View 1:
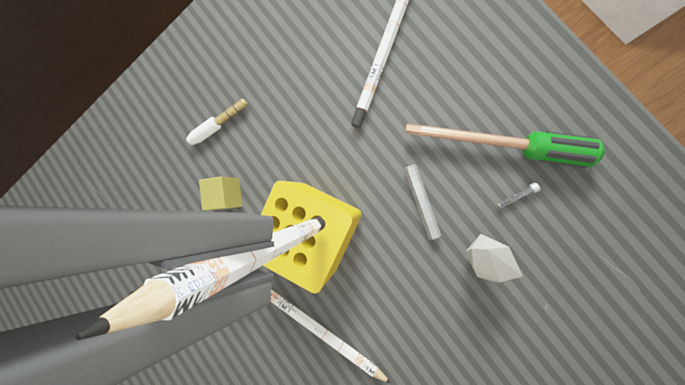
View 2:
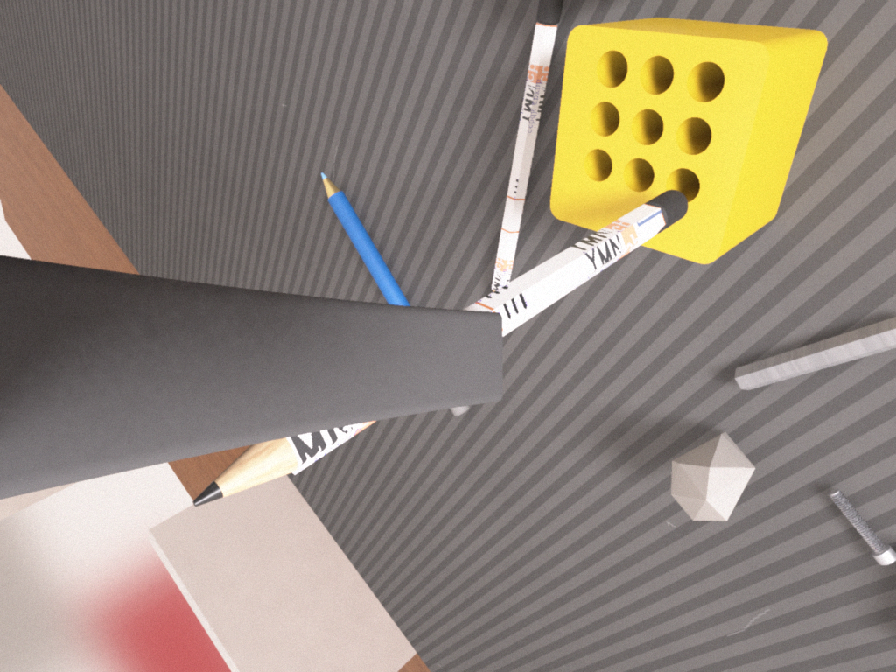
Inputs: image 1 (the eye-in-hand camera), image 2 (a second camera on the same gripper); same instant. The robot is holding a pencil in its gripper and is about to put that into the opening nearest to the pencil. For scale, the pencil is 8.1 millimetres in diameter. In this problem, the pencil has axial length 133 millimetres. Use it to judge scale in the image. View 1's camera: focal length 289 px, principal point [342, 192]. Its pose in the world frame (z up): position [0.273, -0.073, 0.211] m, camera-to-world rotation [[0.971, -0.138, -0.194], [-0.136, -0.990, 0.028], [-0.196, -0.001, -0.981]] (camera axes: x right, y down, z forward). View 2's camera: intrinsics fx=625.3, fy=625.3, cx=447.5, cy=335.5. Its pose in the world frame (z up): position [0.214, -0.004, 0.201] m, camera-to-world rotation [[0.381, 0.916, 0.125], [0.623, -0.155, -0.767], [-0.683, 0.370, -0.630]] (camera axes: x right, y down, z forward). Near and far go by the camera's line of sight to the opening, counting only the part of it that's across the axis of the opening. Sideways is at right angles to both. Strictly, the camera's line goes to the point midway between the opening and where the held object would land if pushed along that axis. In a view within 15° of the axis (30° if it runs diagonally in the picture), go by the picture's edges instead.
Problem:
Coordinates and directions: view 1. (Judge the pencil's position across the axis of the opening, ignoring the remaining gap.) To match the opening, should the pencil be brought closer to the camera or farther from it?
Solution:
Farther
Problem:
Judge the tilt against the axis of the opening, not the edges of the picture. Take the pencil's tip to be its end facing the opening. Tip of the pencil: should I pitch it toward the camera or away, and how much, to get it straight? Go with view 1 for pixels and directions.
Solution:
Toward, 2°
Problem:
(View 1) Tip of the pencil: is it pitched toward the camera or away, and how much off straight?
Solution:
Away, 2°
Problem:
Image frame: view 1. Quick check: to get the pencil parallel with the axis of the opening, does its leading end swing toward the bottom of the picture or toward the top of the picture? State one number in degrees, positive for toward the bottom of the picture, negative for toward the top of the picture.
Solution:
+1
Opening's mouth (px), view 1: [316, 222]
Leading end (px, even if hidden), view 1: [319, 223]
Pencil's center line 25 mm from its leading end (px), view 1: [307, 229]
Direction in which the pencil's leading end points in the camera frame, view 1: [0.15, 0.00, 0.99]
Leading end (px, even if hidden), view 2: [674, 204]
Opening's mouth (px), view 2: [682, 185]
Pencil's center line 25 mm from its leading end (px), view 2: [625, 234]
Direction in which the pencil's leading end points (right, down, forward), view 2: [0.67, -0.41, 0.62]
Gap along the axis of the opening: 6.4 mm
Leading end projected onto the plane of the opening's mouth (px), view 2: [685, 198]
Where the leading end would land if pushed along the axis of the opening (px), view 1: [322, 222]
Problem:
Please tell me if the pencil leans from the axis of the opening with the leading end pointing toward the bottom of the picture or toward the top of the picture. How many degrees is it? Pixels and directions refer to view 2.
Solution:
2° up
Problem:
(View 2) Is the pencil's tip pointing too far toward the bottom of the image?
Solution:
No
